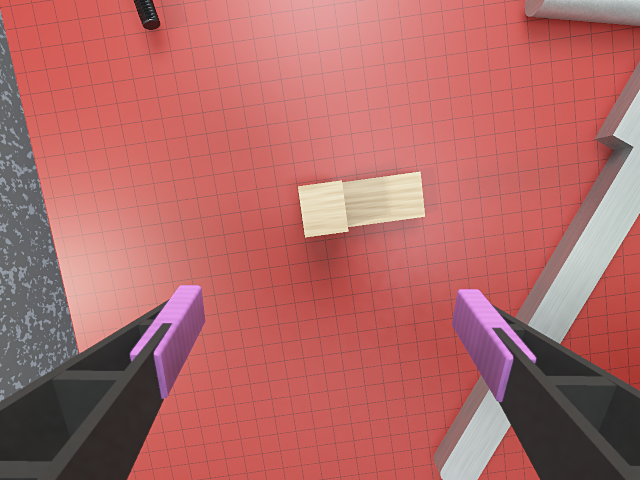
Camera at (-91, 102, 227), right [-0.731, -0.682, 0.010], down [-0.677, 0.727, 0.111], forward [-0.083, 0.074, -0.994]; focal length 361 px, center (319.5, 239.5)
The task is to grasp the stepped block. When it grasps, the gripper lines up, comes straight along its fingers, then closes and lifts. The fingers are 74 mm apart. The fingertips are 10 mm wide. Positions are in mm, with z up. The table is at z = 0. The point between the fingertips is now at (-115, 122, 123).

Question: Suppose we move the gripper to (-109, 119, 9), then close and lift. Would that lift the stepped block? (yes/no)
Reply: no
